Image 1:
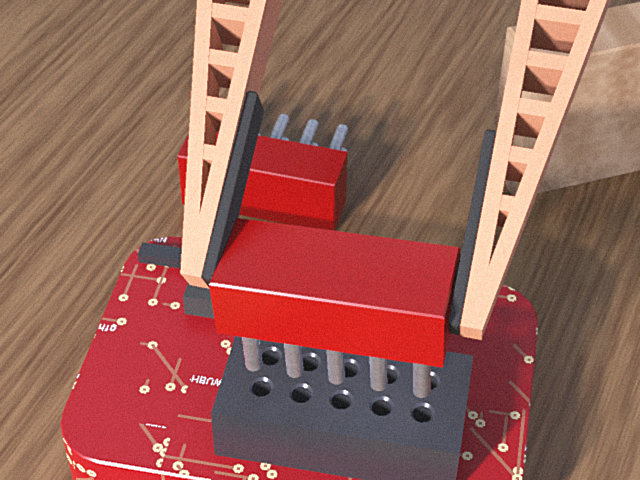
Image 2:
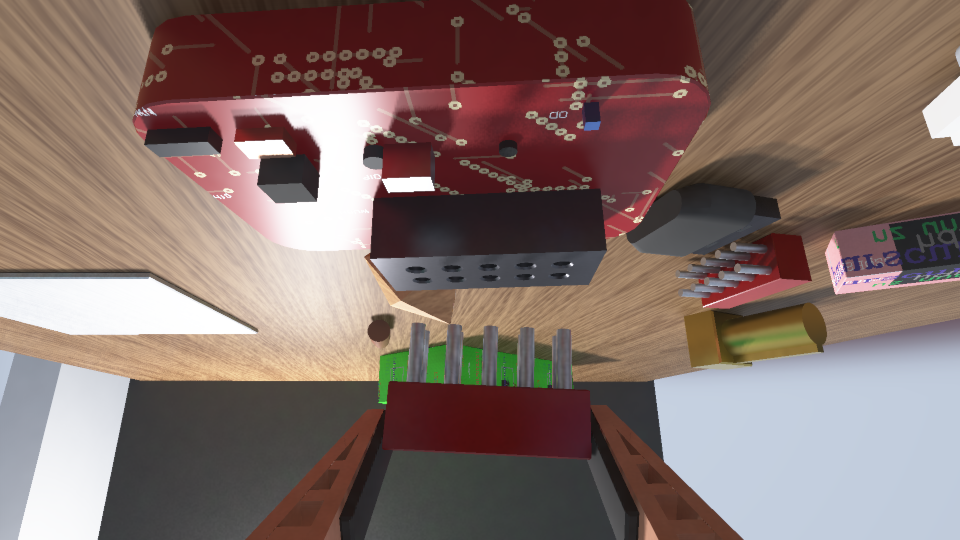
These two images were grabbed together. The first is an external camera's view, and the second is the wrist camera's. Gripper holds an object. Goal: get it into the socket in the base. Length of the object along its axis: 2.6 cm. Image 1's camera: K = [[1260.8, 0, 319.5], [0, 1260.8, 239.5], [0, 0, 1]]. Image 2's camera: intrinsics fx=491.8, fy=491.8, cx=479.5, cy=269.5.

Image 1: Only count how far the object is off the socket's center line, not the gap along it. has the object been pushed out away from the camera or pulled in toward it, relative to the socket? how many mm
pulled in toward the camera, 4.4 mm
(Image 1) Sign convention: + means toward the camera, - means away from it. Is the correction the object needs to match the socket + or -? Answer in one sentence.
The correction is -.
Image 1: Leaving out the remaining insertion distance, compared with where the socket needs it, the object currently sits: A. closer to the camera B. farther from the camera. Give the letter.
A
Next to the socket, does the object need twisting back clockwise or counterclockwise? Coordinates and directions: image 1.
counterclockwise
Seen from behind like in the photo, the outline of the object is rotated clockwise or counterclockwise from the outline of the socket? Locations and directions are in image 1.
clockwise
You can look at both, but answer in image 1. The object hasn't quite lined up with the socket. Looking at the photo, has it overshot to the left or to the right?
It has overshot to the left.
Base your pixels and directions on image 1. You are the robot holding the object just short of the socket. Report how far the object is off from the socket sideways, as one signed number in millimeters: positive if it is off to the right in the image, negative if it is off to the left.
-0.8 mm
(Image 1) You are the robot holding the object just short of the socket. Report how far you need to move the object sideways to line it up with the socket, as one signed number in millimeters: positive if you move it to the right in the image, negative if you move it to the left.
+0.8 mm
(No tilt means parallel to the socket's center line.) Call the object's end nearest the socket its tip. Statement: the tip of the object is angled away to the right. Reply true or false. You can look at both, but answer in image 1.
true
